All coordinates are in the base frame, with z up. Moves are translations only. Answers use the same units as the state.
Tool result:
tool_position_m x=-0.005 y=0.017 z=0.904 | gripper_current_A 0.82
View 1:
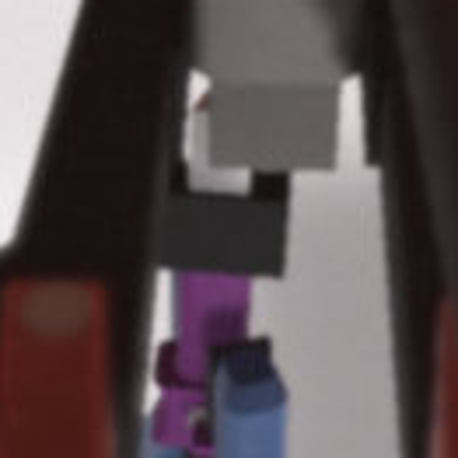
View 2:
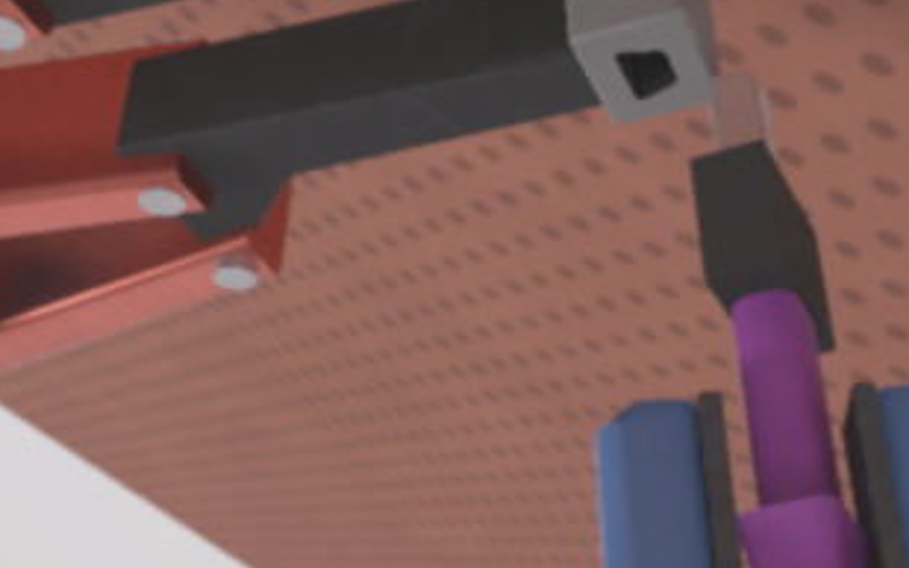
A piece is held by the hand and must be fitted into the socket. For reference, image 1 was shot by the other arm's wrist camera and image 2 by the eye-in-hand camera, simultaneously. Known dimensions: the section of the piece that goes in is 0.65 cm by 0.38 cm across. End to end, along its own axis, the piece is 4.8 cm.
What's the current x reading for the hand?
-0.005
